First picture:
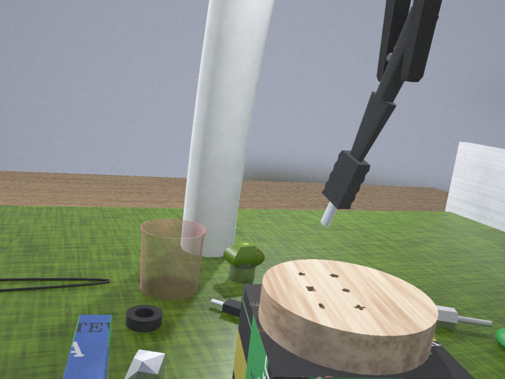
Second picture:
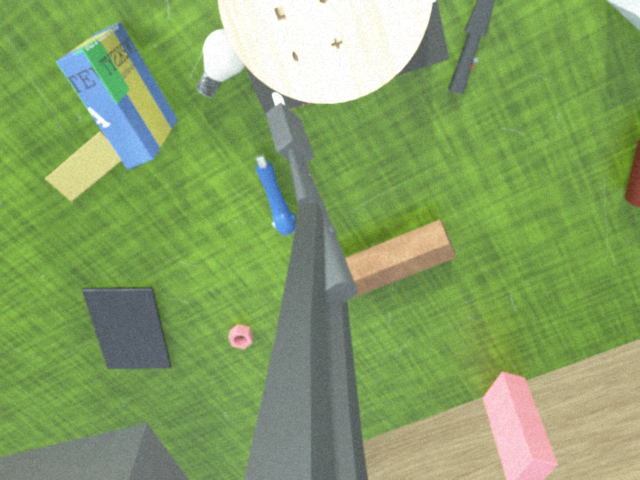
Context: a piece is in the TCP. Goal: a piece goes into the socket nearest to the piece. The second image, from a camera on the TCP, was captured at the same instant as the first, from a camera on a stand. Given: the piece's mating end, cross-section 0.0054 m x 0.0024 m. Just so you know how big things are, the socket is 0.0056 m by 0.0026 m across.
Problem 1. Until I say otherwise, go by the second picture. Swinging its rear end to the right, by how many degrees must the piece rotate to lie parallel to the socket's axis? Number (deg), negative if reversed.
-17
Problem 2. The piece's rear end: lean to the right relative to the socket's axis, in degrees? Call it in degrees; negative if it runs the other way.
17
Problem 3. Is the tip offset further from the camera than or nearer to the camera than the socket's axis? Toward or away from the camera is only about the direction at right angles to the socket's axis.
further
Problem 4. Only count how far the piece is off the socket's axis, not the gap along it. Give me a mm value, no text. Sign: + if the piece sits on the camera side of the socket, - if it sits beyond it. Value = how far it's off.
-5
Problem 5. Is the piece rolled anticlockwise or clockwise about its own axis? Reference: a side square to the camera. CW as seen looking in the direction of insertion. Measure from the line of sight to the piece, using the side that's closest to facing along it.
anticlockwise
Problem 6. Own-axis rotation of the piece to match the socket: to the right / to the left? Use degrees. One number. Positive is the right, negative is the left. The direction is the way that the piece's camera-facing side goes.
22
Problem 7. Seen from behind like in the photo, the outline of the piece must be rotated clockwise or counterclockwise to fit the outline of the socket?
clockwise
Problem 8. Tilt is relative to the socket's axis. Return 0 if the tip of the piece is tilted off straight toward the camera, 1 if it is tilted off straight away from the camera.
0
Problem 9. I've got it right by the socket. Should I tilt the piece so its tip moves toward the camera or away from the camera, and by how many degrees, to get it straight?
Tip away from the camera, 12°
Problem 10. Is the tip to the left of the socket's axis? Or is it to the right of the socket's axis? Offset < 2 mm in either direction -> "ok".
left
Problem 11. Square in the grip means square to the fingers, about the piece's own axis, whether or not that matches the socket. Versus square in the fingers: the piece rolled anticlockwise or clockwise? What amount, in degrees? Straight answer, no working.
24° anticlockwise
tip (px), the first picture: (324, 224)
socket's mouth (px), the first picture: (321, 305)
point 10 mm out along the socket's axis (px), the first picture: (325, 286)
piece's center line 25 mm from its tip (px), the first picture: (346, 177)
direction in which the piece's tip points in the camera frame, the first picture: [-0.30, 0.83, 0.47]
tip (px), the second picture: (277, 97)
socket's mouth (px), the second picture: (295, 57)
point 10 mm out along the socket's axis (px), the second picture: (294, 63)
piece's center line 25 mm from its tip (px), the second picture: (290, 137)
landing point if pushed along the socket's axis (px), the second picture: (284, 66)
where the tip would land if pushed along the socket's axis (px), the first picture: (311, 307)
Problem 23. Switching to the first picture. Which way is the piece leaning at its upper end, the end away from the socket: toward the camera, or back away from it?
Toward the camera
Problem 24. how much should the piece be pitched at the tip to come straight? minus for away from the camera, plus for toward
+15°
